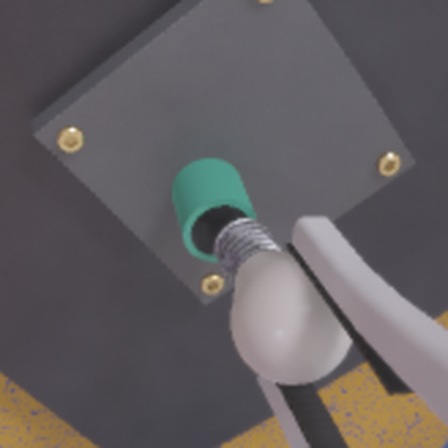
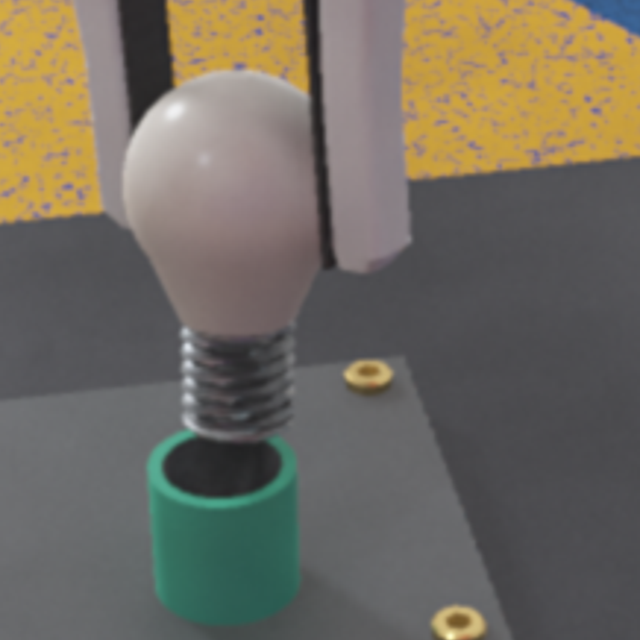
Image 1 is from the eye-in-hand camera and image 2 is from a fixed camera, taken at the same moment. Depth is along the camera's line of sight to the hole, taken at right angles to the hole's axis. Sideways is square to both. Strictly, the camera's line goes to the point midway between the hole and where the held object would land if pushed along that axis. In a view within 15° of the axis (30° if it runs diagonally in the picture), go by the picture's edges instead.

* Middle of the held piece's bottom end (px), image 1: (239, 242)
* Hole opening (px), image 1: (220, 231)
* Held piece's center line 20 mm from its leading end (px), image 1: (279, 300)
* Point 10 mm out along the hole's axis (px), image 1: (230, 261)
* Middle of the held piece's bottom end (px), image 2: (238, 422)
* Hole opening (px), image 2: (222, 464)
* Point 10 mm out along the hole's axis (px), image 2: (218, 384)
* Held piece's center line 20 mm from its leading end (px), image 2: (236, 241)
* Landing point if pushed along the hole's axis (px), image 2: (239, 450)
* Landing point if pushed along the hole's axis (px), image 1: (235, 231)
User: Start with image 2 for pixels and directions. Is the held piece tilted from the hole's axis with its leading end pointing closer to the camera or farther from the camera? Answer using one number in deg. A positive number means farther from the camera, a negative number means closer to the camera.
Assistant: -10
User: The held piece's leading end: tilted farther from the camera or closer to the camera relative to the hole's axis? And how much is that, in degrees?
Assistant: 10° closer
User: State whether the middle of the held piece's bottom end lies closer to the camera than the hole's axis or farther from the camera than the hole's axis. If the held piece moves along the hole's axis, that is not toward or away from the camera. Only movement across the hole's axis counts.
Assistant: Farther
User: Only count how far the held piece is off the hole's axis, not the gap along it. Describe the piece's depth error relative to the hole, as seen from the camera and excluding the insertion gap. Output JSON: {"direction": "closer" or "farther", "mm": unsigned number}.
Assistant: {"direction": "farther", "mm": 3}
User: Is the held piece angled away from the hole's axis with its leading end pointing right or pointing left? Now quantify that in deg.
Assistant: 2° left
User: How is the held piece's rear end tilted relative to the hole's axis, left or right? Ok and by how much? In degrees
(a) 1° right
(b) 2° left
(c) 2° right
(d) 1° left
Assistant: c
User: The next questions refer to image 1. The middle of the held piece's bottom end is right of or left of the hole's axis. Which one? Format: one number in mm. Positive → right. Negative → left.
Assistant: 3
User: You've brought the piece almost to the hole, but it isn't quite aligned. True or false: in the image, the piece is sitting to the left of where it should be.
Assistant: False
